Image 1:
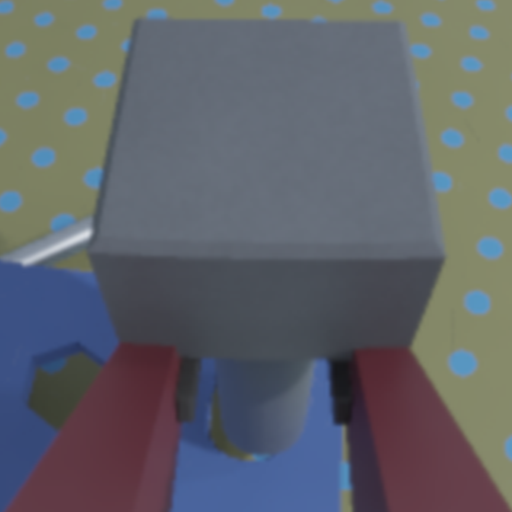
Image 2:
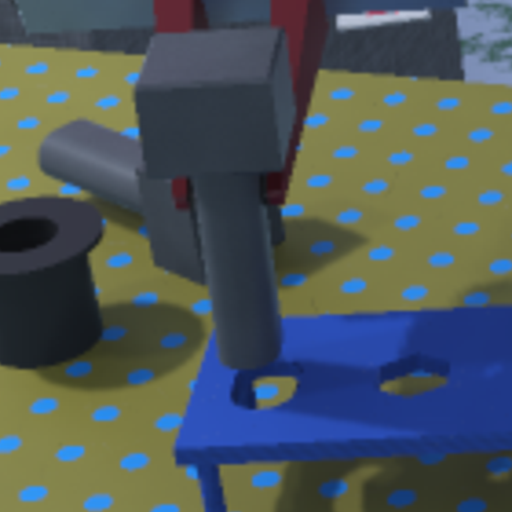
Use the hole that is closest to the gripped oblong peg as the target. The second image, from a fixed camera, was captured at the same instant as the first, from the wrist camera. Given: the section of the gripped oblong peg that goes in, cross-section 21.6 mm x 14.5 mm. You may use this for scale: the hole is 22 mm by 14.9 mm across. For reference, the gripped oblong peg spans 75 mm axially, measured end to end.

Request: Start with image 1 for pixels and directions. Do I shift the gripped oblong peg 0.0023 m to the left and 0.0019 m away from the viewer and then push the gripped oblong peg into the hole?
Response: Not yet. Twist the gripped oblong peg 3° clockwise, as seen from its back end. Then make that move, and guide it straight in.
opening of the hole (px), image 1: (250, 406)
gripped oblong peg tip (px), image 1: (263, 398)
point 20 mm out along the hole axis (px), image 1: (252, 362)
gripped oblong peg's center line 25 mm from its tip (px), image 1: (264, 340)
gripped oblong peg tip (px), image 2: (251, 346)
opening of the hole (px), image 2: (265, 382)
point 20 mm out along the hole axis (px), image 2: (252, 309)
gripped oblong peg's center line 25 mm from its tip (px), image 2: (237, 252)
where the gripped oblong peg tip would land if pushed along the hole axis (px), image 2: (257, 379)
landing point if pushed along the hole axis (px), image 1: (262, 416)

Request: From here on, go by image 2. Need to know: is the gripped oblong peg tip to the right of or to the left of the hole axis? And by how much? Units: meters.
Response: 0.0018 m left

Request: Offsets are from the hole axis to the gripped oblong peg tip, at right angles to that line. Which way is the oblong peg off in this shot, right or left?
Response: It's off to the left.
